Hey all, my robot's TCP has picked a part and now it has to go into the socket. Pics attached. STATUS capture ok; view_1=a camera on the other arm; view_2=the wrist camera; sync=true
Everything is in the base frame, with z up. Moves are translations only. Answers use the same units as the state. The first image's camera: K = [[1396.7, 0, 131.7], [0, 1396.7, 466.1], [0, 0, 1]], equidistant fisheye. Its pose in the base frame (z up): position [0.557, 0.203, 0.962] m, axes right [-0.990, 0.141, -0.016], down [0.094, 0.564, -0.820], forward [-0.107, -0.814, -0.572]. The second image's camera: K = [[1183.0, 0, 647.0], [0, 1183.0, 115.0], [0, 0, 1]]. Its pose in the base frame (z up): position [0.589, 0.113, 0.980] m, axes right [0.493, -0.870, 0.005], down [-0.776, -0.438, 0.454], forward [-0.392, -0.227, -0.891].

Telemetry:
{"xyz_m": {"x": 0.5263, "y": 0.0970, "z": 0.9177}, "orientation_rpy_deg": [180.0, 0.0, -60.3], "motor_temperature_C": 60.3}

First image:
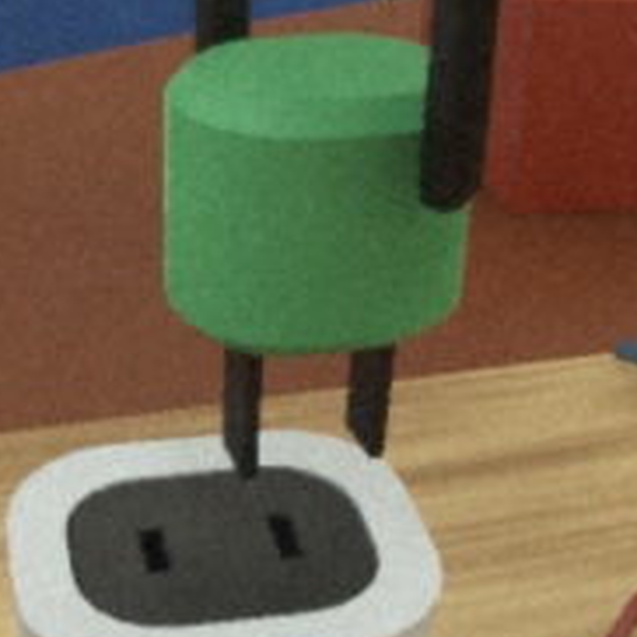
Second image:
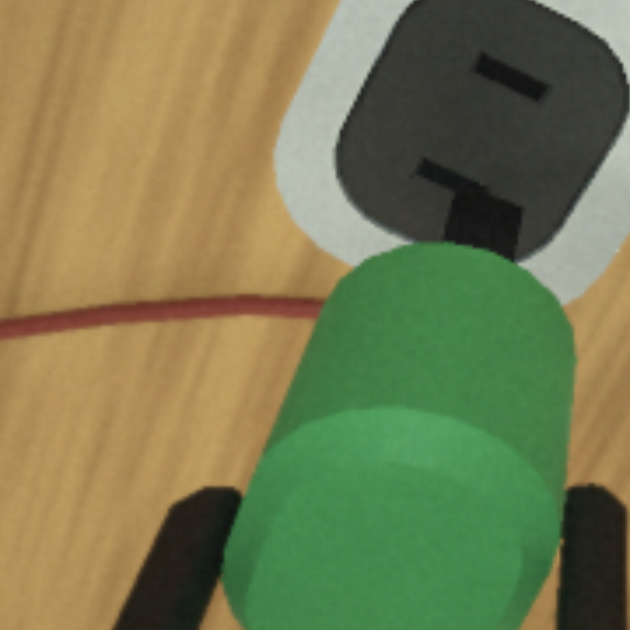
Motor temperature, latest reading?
60.3 C

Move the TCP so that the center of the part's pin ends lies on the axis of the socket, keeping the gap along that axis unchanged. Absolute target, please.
{"x": 0.5348, "y": 0.1006, "z": 0.9177}

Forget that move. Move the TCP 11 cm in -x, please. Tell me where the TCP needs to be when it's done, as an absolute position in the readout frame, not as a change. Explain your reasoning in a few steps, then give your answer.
Now at {"x": 0.5263, "y": 0.0970, "z": 0.9177}
Move by {"x": -0.1100, "y": 0.0000, "z": 0.0000}
x: 0.5263 - 0.1100 = 0.4163
y: 0.0970 + 0.0000 = 0.0970
z: 0.9177 + 0.0000 = 0.9177
Final answer: {"x": 0.4163, "y": 0.0970, "z": 0.9177}
